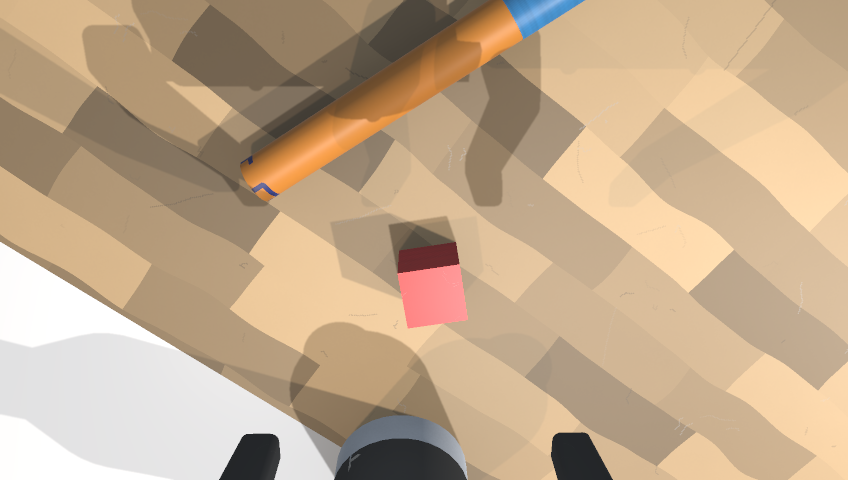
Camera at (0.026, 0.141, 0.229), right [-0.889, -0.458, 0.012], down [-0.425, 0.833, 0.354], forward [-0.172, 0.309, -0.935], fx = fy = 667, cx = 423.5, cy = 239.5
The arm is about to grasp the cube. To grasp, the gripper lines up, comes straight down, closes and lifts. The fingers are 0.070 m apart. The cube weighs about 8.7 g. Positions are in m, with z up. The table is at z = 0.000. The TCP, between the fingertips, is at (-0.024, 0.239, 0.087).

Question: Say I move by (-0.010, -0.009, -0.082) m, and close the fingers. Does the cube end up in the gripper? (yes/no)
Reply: yes

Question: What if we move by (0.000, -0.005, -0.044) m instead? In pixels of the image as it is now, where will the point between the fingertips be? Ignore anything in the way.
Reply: (422, 348)

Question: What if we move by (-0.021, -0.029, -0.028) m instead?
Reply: (527, 339)

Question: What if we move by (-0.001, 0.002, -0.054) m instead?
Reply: (416, 350)
